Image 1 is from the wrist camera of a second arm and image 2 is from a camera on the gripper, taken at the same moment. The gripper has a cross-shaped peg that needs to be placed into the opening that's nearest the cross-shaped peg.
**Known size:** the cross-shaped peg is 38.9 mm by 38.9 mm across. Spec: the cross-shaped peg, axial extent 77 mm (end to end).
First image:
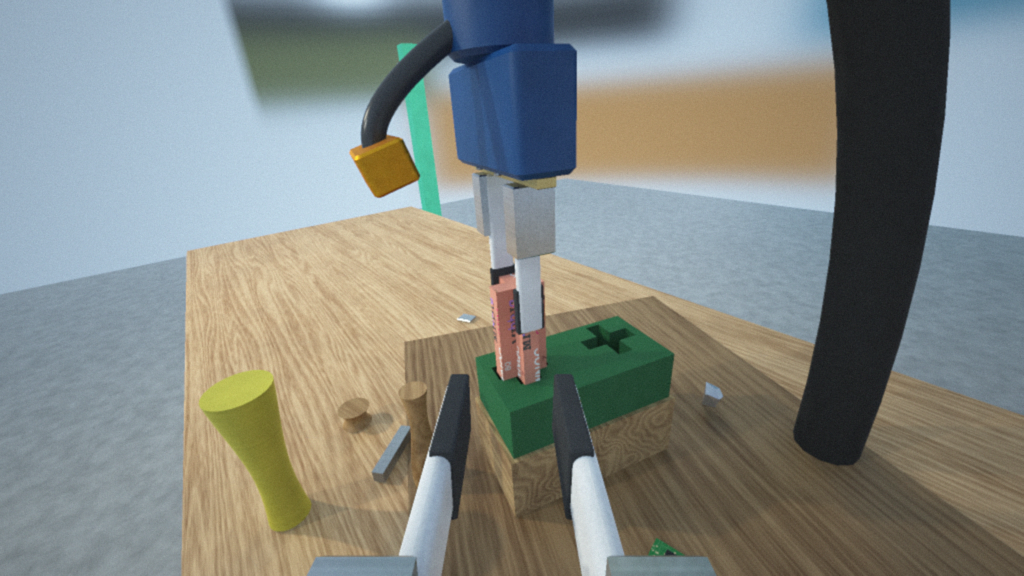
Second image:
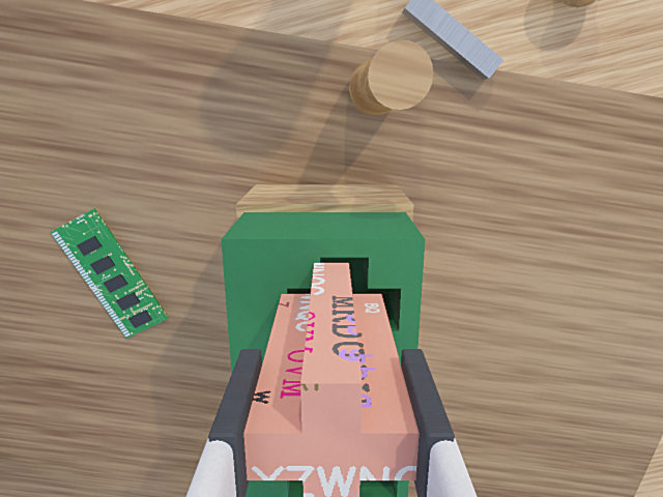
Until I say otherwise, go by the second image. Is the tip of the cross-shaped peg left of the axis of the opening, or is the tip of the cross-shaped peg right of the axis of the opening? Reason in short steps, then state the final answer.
Tip at (331, 309), opening at (343, 310)
Gap along the axis ≈ 0.1 mm
Pushed straight in, it lands at (331, 309)
Its miss has a component of 12.4 px left
Scale that way ≈ 2.53 px/mm
Offset = 12.4 / 2.53 = 4.9 mm
Answer: Left

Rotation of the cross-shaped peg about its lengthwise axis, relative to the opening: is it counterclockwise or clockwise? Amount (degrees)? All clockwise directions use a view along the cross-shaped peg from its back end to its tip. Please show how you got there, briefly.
Across its tip, its midline runs from (282, 309) to (380, 309)
Matched to the opening, that would run from (282, 309) to (380, 309)
So it's rolled about 0°
Answer: 0 deg

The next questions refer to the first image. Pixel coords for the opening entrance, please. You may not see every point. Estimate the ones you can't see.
(520, 366)

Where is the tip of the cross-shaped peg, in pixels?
(522, 369)

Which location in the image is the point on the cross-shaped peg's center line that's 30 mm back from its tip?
(520, 338)

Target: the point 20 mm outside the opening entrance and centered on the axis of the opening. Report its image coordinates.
(518, 345)

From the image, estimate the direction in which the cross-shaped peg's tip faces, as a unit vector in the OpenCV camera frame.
[0.06, 0.91, 0.41]

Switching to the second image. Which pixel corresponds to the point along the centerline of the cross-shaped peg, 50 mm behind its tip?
(331, 385)

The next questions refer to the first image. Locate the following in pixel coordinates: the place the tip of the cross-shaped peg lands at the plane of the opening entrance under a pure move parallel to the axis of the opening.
(522, 369)

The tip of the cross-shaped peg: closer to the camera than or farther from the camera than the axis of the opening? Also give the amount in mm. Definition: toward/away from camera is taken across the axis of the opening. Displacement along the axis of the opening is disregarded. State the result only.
Closer, 4.7 mm
